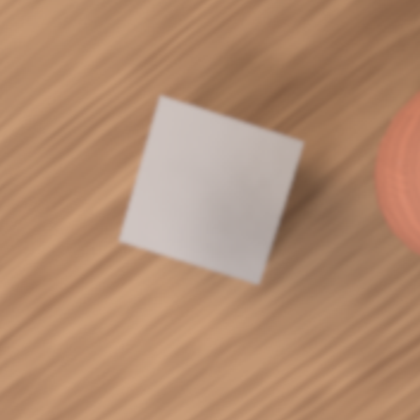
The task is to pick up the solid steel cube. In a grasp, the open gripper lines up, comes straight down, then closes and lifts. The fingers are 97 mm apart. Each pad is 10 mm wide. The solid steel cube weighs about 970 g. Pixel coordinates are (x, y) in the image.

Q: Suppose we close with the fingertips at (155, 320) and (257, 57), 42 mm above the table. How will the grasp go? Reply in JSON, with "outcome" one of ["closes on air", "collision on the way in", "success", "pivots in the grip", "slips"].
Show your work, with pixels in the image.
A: Way in: clear.
The fingers overlap it by 8 mm from their tips.
Width at the pads: 50 mm
Once gripped, the pads press on it about 5° from head-on.
Weight: about 970 g
Center of mass: (213, 195), 2 mm horizontally from the middle of where it's gripped
The pads can hold that.
Answer: {"outcome": "success"}
